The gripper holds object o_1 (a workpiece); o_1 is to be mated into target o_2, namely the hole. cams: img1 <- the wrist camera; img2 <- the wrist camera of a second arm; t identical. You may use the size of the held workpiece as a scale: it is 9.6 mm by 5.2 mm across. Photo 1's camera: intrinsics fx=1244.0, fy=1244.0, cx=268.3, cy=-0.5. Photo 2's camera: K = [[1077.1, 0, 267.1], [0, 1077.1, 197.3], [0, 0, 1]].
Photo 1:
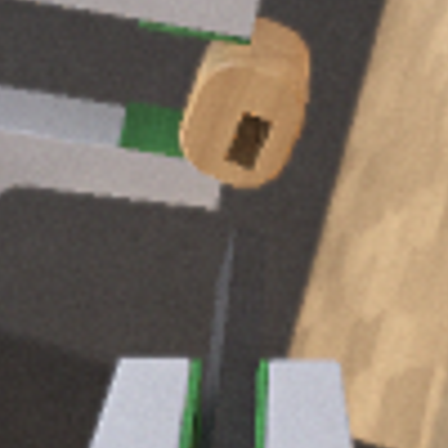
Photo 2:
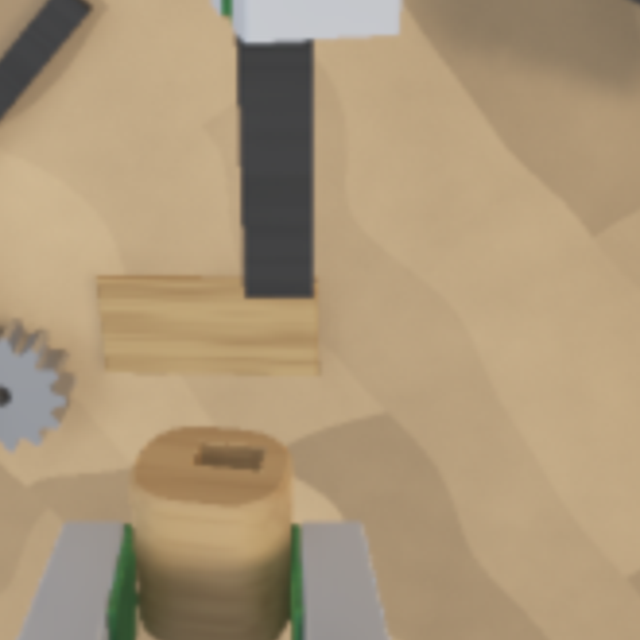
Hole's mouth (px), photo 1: (248, 141)
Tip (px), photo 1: (243, 254)
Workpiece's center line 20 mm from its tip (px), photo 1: (236, 324)
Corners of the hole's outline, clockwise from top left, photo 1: (244, 111), (274, 123), (253, 171), (224, 160)
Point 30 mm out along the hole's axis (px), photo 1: (233, 222)
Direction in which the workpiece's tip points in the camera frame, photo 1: [0.02, -0.30, 0.95]
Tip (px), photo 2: (279, 291)
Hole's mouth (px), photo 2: (229, 455)
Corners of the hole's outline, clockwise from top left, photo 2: (201, 441), (266, 447), (259, 470), (192, 463)
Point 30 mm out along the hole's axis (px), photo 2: (223, 270)
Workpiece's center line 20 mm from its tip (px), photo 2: (277, 154)
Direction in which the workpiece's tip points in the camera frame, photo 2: [0.02, 0.94, 0.33]
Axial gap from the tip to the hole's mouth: 25.3 mm
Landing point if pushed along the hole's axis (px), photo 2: (281, 444)
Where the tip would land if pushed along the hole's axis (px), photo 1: (255, 183)
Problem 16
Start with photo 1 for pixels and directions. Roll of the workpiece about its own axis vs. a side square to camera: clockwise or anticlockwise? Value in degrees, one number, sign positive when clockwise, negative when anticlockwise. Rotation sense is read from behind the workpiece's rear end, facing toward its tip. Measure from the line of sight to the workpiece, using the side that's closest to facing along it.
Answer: 12
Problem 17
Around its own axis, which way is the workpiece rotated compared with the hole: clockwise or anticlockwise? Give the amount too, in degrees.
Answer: 5° anticlockwise
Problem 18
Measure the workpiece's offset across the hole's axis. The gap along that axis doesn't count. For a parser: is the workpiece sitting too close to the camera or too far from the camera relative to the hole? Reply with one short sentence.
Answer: It is too far from the camera.
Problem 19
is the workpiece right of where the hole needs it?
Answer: yes
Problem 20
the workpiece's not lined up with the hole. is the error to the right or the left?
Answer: to the right
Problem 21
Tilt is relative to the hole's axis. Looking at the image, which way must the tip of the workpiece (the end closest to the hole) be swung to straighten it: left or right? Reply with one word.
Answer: right
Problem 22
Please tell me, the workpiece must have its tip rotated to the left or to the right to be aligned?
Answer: To the right.
